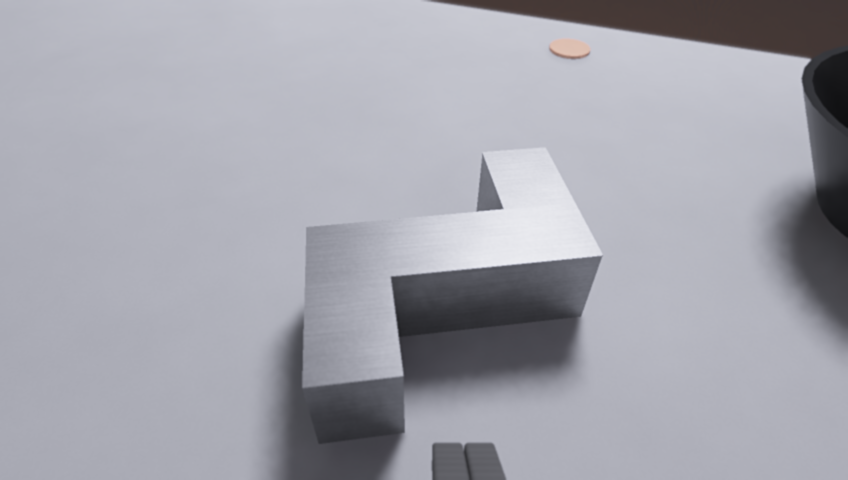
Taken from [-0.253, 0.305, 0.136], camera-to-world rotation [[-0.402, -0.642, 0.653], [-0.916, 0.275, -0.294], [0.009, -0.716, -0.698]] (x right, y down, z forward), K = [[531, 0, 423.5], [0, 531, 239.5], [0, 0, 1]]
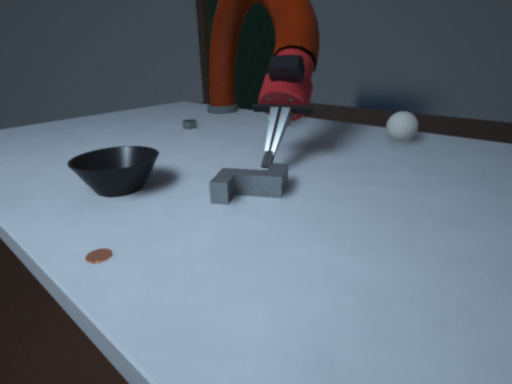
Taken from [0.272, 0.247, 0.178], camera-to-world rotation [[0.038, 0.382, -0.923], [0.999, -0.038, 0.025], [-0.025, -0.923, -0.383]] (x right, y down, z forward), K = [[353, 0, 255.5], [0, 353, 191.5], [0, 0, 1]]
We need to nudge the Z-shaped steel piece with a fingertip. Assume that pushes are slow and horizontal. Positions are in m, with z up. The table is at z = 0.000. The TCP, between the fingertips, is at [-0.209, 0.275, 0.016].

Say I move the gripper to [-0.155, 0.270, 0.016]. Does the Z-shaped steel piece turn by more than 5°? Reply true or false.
true

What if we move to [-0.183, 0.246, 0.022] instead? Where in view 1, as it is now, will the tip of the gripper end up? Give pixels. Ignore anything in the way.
[517, 315]

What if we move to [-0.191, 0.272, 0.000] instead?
[440, 415]
